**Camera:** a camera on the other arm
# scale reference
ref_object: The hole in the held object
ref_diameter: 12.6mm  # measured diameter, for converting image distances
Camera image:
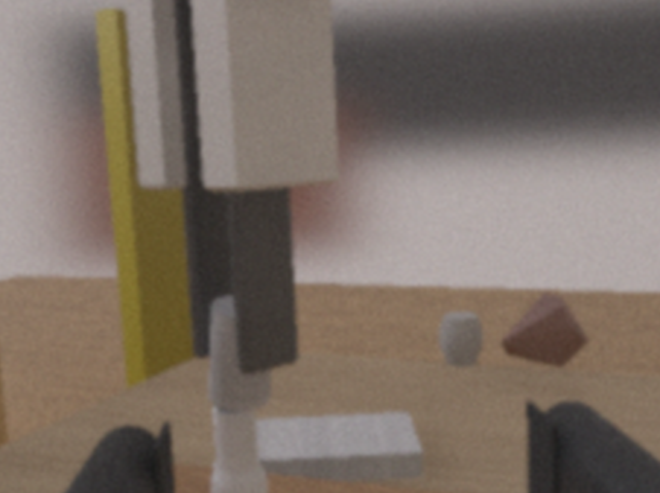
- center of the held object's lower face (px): [239, 397]
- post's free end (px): [234, 406]
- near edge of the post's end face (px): [234, 413]
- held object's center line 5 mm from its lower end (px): [240, 380]
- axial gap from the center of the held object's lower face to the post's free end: 3.2 mm
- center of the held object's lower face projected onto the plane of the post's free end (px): [240, 408]

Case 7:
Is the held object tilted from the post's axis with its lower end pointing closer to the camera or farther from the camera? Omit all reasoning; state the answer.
farther

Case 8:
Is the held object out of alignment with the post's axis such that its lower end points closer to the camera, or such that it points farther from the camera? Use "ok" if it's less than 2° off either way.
farther

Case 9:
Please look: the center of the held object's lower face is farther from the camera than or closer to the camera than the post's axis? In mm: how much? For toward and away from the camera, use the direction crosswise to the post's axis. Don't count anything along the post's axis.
Unclear from this view: somewhere between 10.0 mm closer and 1.0 mm farther. A closer look or another angle would help.
